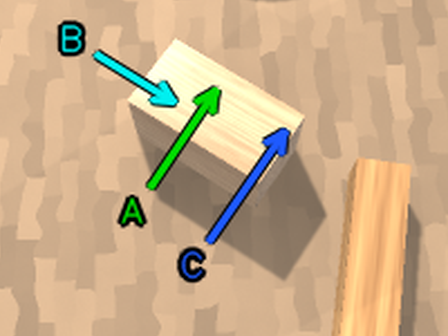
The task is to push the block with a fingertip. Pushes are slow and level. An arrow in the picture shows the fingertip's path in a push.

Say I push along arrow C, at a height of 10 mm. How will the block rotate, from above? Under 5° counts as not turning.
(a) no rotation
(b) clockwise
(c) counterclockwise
c
